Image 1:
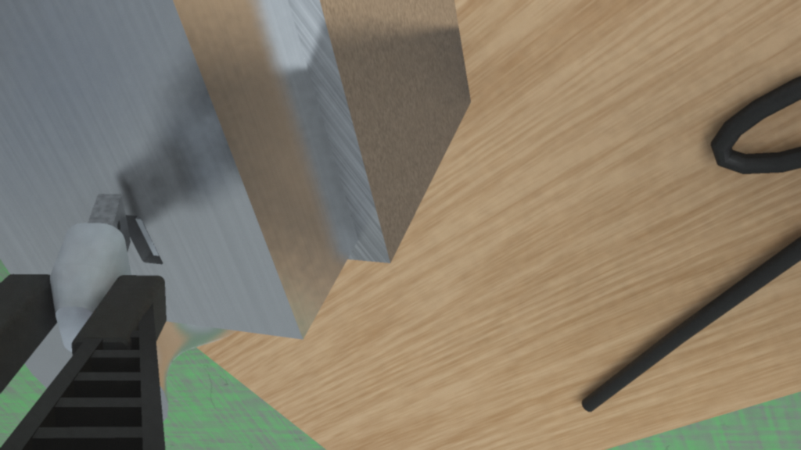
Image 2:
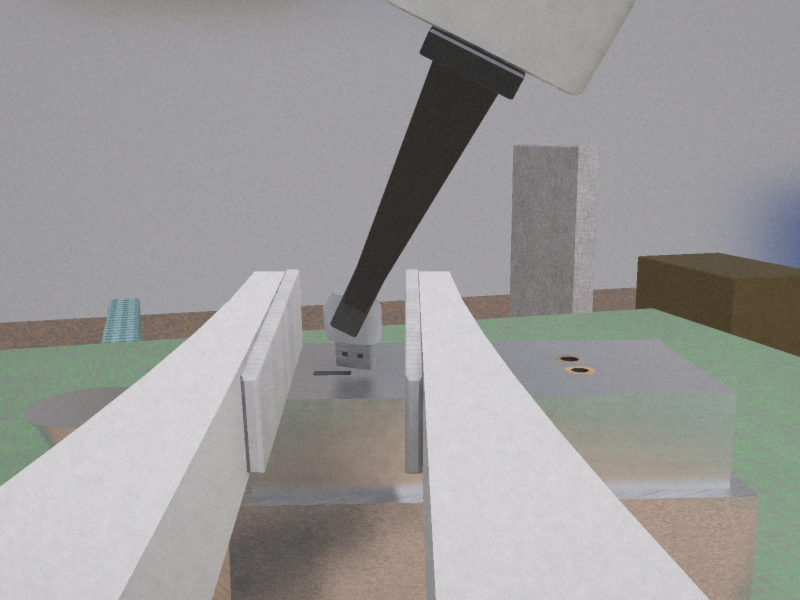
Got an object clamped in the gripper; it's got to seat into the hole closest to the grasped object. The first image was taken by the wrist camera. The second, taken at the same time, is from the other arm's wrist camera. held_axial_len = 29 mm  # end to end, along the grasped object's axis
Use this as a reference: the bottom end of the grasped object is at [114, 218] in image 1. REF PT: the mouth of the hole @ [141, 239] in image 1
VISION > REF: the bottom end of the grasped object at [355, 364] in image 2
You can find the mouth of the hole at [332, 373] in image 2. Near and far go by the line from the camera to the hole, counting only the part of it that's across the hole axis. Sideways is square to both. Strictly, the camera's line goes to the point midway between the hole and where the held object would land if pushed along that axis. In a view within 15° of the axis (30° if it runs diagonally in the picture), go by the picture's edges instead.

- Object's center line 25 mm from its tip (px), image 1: [84, 311]
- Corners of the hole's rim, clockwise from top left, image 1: [118, 214], [140, 216], [163, 264], [142, 262]
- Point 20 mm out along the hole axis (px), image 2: [331, 314]
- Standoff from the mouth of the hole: 2.6 mm
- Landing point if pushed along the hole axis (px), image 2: [355, 372]
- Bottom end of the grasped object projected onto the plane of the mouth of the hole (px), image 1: [122, 209]

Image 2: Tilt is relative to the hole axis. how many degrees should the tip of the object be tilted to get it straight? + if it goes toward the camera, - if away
+22°

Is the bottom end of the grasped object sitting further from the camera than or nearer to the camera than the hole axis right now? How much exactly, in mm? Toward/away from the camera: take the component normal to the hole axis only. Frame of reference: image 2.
Further, 0.8 mm

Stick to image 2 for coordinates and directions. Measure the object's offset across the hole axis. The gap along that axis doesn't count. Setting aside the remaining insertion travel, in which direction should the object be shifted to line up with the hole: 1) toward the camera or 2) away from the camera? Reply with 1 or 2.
1

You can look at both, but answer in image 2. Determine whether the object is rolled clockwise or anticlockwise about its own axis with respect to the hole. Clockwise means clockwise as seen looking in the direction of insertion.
Clockwise

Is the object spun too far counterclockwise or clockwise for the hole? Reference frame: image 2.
Clockwise

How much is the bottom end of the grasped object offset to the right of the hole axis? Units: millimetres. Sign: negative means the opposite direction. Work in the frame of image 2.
+7.7

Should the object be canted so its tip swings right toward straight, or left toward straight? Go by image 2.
Left

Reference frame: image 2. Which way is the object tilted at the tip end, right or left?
Right
